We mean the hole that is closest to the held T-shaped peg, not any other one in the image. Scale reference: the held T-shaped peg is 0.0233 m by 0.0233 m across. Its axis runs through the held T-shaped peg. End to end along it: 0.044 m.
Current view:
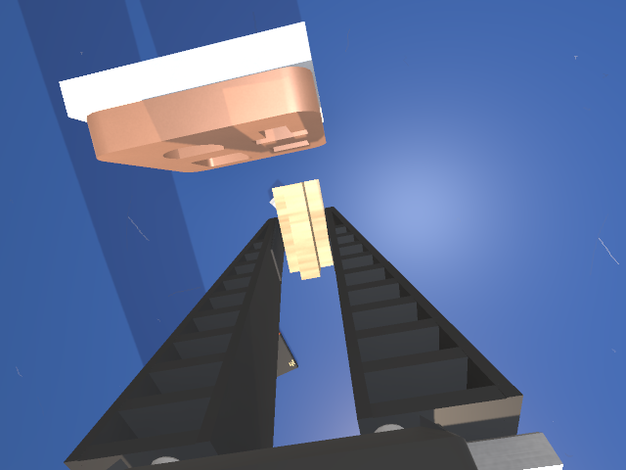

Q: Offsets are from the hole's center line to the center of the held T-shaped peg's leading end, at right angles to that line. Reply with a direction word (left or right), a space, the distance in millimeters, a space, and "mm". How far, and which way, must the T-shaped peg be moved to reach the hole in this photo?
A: left 3.2 mm
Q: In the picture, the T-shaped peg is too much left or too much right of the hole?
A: Too much right
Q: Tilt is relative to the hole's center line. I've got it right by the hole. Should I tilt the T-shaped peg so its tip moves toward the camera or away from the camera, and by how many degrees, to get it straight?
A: Tip away from the camera, 3°
